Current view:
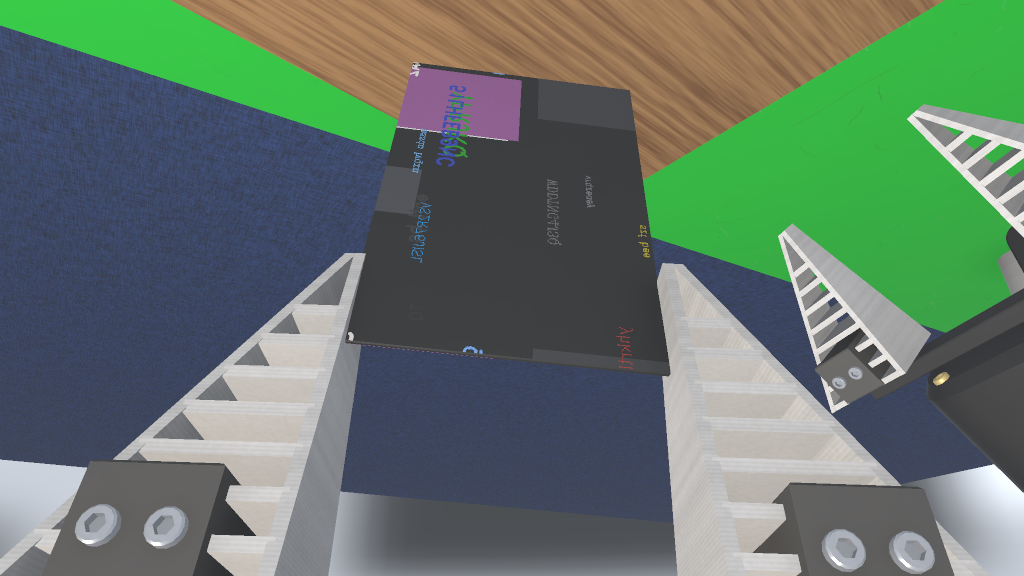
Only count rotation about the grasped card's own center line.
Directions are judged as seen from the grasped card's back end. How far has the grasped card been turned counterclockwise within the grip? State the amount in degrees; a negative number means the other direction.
-6
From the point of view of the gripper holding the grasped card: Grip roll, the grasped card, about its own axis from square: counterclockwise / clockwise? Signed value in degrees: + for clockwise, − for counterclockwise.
6
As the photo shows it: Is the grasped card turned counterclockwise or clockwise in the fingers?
clockwise
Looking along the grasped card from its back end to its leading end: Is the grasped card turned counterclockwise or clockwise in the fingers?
clockwise
